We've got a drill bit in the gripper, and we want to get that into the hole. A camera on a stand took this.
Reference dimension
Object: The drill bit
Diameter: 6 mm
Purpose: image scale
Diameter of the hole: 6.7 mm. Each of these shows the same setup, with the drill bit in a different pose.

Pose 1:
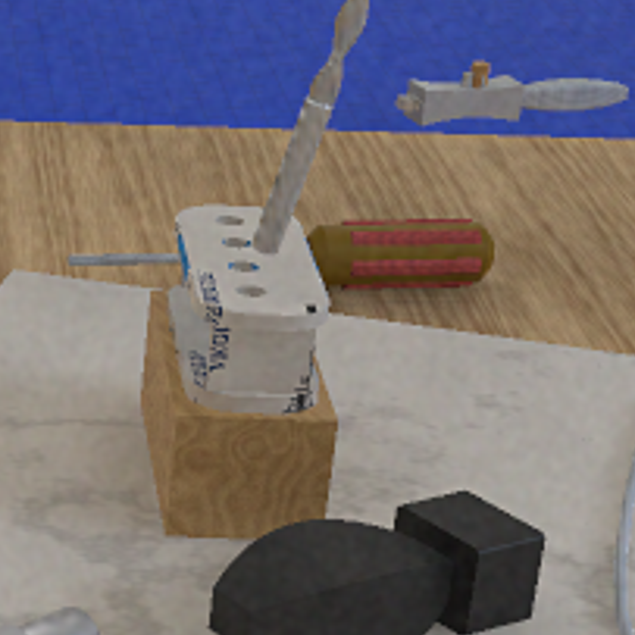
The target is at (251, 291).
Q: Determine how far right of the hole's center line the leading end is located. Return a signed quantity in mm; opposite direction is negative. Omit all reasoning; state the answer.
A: 1.6

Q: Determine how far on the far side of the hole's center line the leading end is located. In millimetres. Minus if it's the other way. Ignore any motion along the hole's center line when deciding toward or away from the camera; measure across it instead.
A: -0.2

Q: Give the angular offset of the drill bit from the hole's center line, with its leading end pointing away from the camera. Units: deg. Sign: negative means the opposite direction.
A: 0

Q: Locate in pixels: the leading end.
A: (263, 250)

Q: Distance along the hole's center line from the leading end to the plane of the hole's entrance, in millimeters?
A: 9.4 mm

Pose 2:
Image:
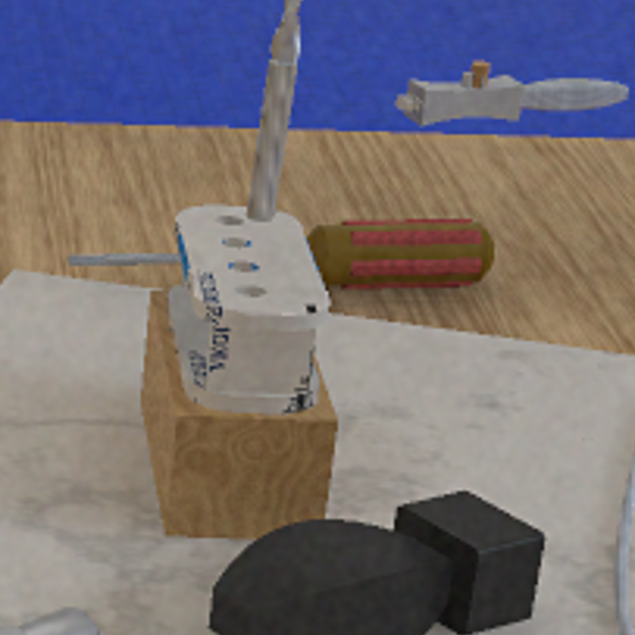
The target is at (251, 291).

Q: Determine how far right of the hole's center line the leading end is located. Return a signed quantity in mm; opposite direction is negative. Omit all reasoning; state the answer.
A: 0.0

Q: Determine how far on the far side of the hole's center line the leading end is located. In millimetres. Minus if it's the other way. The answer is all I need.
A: 3.9

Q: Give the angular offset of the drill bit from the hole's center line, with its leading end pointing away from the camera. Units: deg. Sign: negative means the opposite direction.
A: -3

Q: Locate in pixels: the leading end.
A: (259, 219)

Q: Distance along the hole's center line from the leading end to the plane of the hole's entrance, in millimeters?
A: 14.8 mm

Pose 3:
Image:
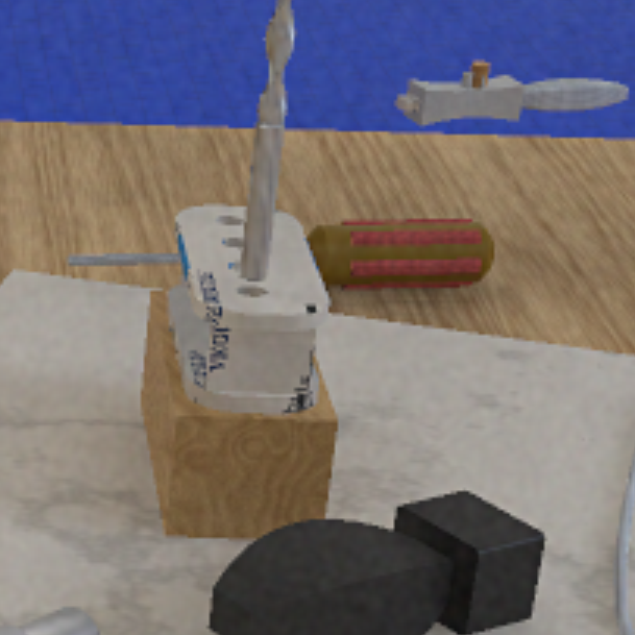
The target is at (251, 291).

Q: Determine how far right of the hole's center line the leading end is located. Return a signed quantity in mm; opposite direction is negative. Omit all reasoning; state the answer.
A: 0.0

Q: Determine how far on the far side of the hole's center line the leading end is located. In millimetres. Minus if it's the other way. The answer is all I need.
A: 0.0

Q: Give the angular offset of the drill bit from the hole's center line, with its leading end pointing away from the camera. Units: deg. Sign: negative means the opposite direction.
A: 0

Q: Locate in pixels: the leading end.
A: (252, 277)

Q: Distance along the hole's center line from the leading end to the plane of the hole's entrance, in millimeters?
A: 3.0 mm

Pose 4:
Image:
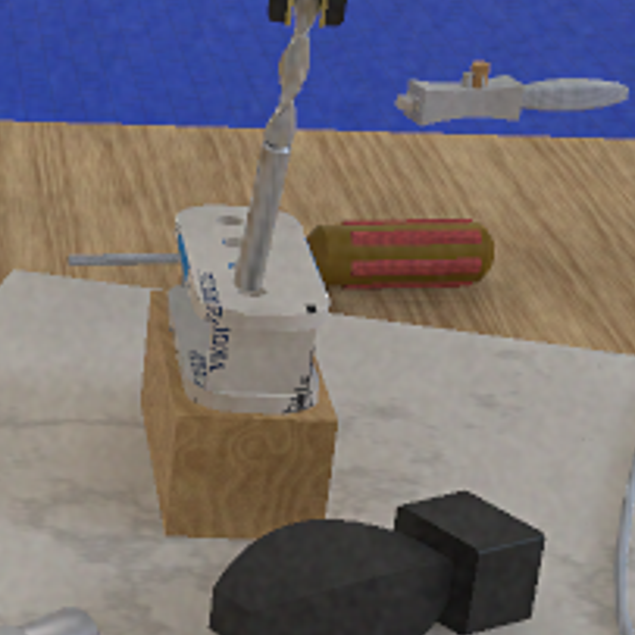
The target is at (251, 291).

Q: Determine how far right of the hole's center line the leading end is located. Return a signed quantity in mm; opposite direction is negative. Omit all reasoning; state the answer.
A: -1.0

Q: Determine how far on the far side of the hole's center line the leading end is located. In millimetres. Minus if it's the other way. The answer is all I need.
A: -10.6

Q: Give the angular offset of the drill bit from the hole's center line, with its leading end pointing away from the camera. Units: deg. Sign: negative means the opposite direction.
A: 13

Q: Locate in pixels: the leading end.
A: (247, 285)

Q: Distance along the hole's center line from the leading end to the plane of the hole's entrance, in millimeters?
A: 4.8 mm

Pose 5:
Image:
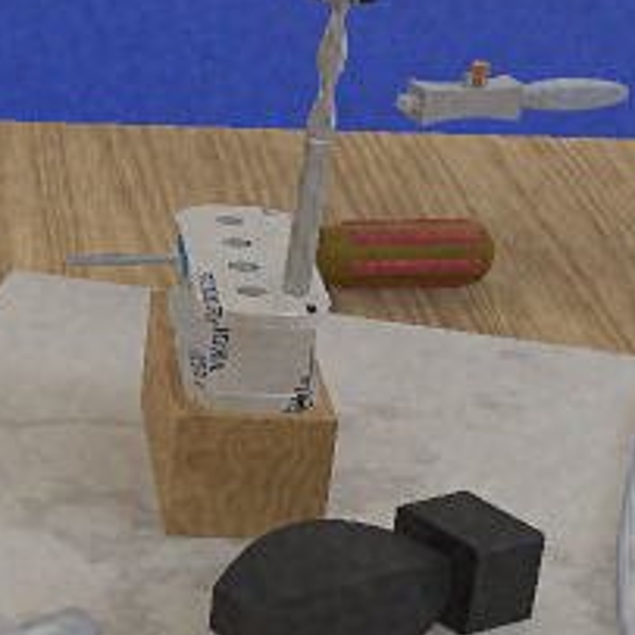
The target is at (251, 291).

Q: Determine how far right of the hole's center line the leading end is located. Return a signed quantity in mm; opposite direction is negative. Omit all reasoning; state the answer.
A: 9.3

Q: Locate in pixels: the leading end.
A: (295, 291)

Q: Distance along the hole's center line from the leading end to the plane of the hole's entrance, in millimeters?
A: 0.2 mm

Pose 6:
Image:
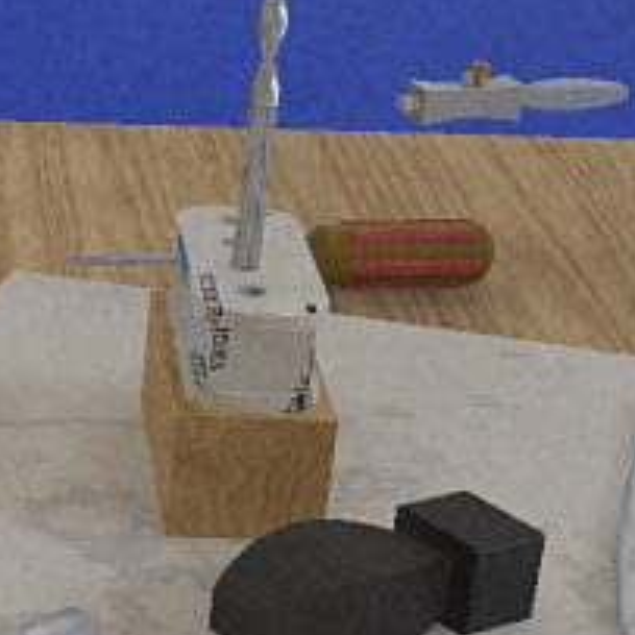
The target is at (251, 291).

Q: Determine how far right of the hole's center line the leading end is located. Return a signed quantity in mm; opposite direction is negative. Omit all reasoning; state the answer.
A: -1.8

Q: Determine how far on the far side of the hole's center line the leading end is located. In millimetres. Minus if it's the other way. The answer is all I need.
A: 2.4

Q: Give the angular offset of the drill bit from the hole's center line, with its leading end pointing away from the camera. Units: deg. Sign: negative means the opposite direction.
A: -13

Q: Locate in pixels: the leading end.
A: (245, 267)

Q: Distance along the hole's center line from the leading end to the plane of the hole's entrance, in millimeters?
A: 4.4 mm

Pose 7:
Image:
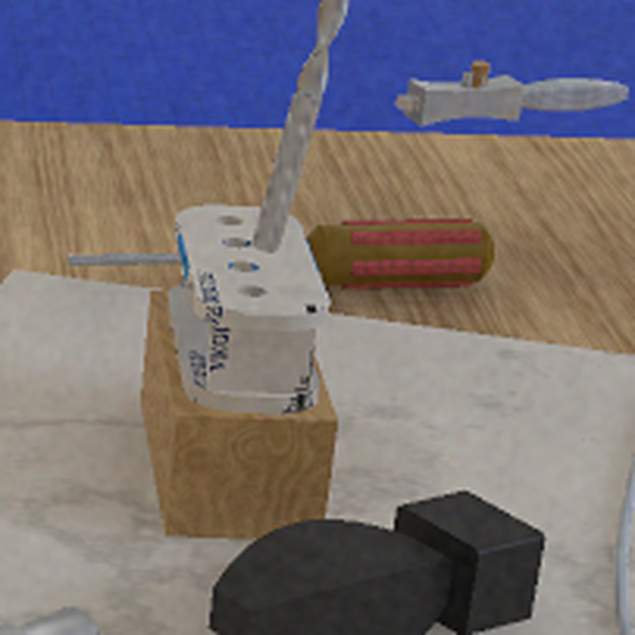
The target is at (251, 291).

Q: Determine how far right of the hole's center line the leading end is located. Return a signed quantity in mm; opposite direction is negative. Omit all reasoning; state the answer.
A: 1.7

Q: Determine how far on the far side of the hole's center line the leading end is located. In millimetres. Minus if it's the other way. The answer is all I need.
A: 2.0

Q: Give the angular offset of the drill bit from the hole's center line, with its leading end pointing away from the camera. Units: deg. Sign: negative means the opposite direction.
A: -5

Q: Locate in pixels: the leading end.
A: (264, 249)

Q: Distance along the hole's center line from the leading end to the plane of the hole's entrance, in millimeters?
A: 8.9 mm
